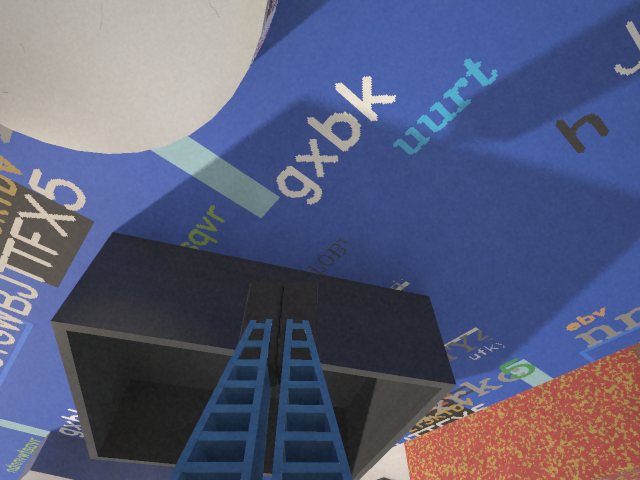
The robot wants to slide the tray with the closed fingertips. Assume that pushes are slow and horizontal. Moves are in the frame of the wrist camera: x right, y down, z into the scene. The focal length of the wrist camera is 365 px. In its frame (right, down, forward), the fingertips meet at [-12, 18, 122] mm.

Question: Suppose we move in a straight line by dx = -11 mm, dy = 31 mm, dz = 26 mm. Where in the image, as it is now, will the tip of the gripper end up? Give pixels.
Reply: [262, 361]

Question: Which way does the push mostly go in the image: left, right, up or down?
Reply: down

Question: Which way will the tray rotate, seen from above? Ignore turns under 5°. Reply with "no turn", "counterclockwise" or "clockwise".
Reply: no turn
